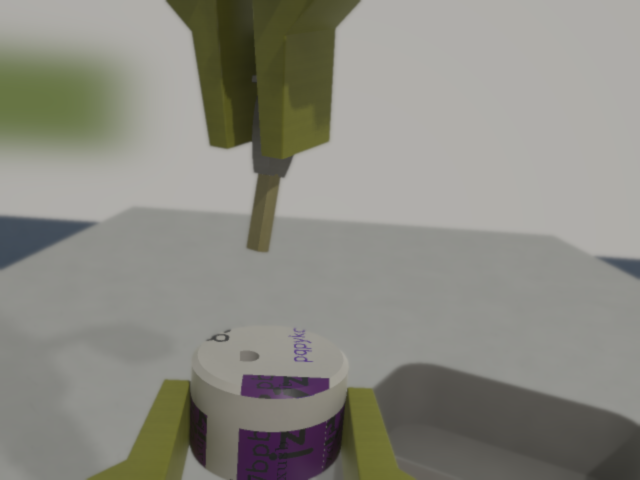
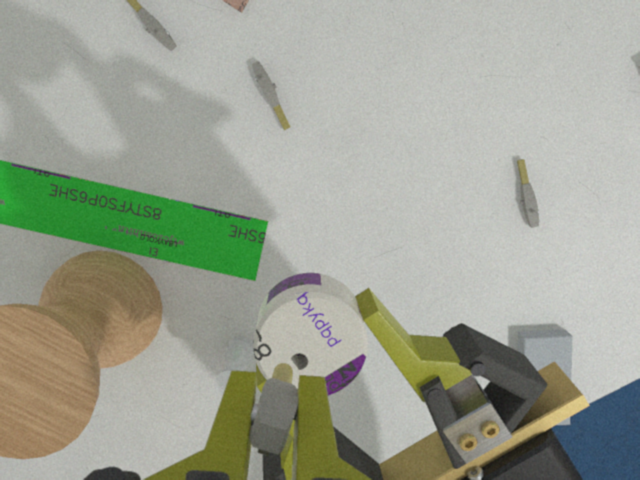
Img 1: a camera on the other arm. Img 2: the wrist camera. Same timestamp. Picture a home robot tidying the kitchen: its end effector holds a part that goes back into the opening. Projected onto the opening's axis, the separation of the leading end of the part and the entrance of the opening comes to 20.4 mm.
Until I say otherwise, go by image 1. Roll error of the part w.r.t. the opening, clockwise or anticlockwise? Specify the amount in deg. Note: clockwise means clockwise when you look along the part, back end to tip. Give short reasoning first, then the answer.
Across its tip, its midline runs from (249, 249) to (264, 251)
Matched to the opening, that would run from (247, 249) to (266, 251)
So it's rolled about 39° anticlockwise
Final answer: Anticlockwise, 39°

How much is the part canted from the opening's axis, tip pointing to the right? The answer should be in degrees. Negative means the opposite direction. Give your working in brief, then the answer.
Tip at (256, 250)
10 mm back along its center line: (264, 203)
If it were straight, that would be at (259, 203)
The difference has a component of 5.3 px to the right
At about 4.87 px/mm, that's 5.3 / 4.87 = 1.1 mm
Its back end leans asin(1.1 / 10) = 6° that way, so its tip points to the left
Final answer: -6

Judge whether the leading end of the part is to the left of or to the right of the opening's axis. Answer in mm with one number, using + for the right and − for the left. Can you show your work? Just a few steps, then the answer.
Tip at (256, 250), opening at (246, 356)
Gap along the axis ≈ 20.4 mm
Pushed straight in, it lands at (252, 340)
Its miss has a component of 4.7 px to the right
Scale that way ≈ 4.76 px/mm
Offset = 4.7 / 4.76 = 1.0 mm
Final answer: +1.0

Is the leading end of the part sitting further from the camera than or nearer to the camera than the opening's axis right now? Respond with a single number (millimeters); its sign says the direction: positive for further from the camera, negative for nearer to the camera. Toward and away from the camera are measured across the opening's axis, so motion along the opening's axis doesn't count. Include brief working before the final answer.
Image 1: tip at (256, 250), opening at (246, 356)
Image 2: tip at (283, 372), opening at (299, 361)
Let g be the gap along the axis, d the offset away from image 1's camera, and s the offset to the right in image 1
s ≈ 1.0 mm
In image 1 it looks 21.7 mm out along the axis: 0.9 g + 0.43 d = 21.7
In image 2 it looks 2.7 mm out along the axis: 0.43 g - 0.72 d - 0.55 s = 2.7
Solving: g = 20.4 mm, d = 7.7 mm
Final answer: +7.7

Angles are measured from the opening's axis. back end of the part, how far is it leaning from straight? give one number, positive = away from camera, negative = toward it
+10°
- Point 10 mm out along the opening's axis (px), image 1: (249, 310)
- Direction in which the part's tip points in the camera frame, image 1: [-0.17, 0.98, 0.07]
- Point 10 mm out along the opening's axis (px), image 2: (298, 377)
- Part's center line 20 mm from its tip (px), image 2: (278, 396)
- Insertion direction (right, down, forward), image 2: [-0.02, -0.24, 0.97]
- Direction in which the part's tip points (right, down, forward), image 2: [-0.01, -0.04, 1.00]
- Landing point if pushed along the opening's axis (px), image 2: (286, 339)
